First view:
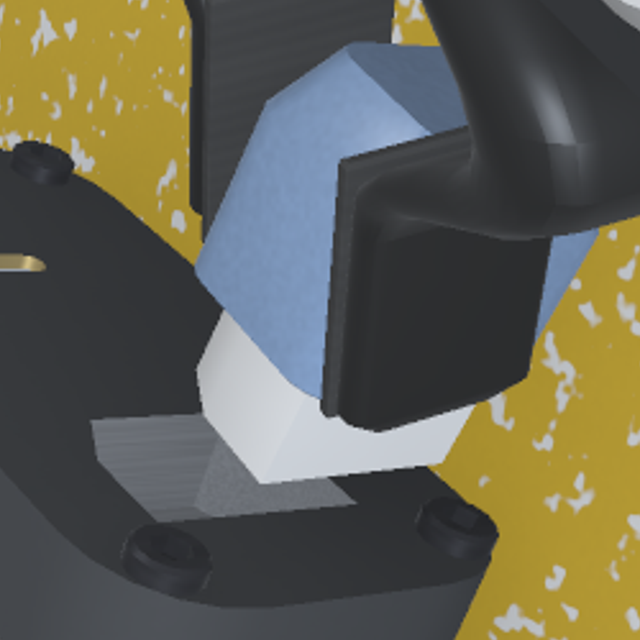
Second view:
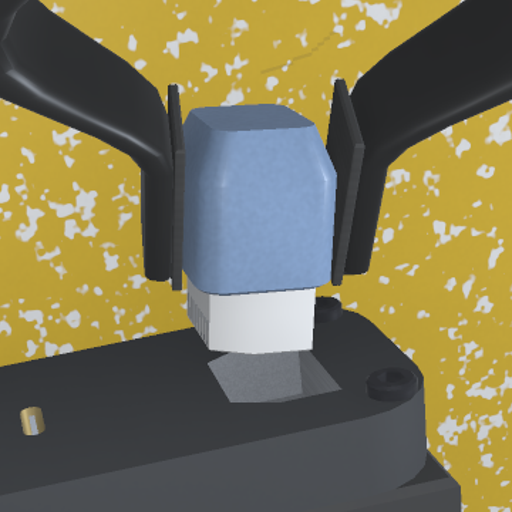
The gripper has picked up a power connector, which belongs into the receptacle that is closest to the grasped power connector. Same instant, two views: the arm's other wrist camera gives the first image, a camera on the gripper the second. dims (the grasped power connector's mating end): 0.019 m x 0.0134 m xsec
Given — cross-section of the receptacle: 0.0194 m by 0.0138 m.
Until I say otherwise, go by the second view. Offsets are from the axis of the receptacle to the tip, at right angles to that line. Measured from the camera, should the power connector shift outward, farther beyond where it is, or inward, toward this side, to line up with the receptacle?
Inward

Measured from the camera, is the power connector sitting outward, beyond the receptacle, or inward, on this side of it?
Outward

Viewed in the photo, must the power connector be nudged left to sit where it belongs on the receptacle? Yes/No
No

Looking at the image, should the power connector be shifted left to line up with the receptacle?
No

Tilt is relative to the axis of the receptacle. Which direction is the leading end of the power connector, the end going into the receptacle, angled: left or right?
left

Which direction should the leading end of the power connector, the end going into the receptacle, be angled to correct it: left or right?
right

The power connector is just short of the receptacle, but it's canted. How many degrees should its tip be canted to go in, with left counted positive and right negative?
-8°
